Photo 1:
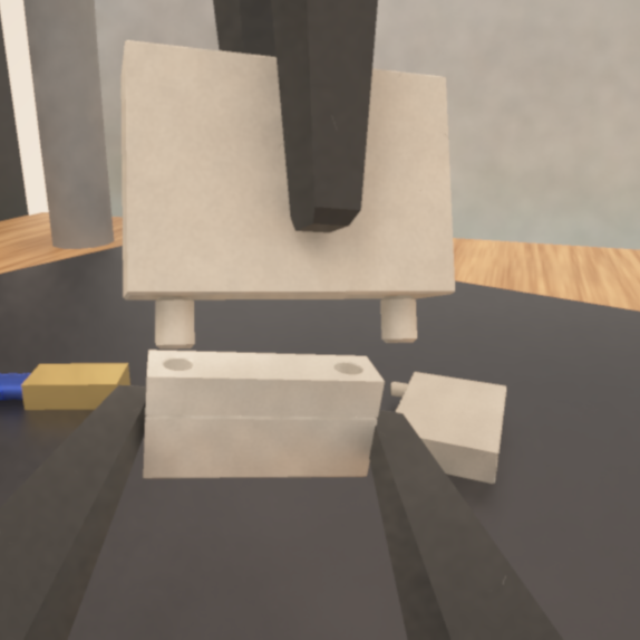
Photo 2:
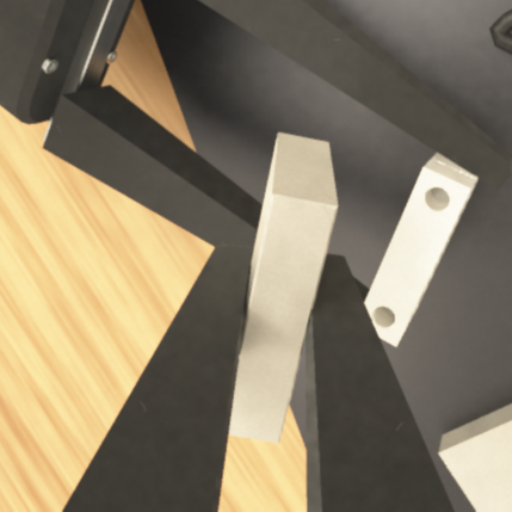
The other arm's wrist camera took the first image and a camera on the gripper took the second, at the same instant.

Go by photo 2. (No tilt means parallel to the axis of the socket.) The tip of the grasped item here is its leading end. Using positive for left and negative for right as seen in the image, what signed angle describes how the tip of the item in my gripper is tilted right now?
24°

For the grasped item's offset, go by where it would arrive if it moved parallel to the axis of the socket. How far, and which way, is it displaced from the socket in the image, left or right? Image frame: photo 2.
27 mm left

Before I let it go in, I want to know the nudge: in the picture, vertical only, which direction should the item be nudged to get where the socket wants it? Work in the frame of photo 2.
Down

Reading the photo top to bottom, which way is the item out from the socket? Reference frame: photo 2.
Toward the top

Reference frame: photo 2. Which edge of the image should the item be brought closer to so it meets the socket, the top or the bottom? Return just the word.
bottom

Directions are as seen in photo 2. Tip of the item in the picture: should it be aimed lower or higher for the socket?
lower

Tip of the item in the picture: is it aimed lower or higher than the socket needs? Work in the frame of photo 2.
higher

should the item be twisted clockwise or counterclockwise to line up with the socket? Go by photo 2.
clockwise

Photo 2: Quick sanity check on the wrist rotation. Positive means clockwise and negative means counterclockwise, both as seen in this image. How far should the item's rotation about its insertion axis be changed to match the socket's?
7°

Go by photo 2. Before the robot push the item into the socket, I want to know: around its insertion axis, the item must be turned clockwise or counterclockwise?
Clockwise

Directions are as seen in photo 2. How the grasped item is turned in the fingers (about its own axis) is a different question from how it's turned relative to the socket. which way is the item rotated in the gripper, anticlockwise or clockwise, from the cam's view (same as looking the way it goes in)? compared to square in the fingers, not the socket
clockwise
